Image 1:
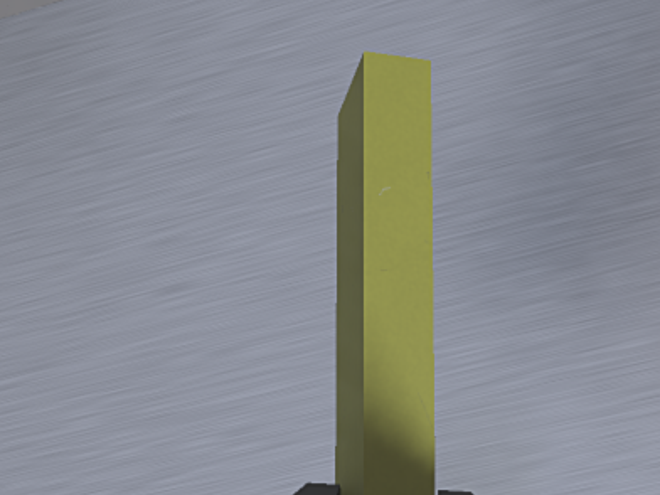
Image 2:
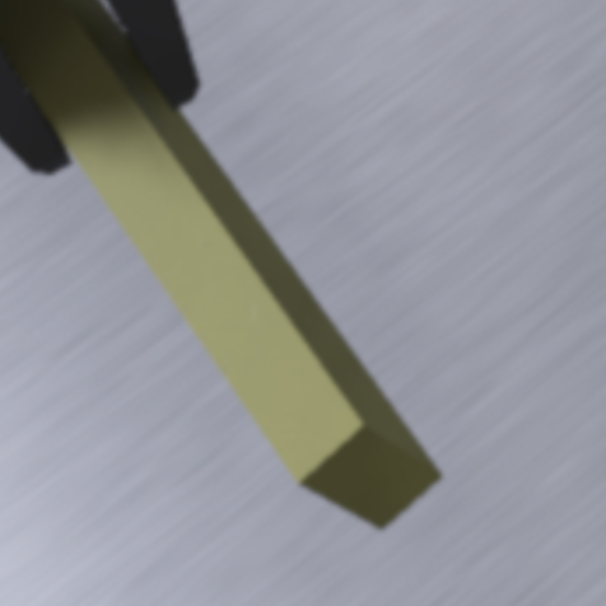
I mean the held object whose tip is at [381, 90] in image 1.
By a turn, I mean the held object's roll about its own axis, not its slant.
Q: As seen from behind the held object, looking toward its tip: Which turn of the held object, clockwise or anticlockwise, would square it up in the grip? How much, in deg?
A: Anticlockwise, 16.8°
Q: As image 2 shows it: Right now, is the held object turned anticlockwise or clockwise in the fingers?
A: Anticlockwise
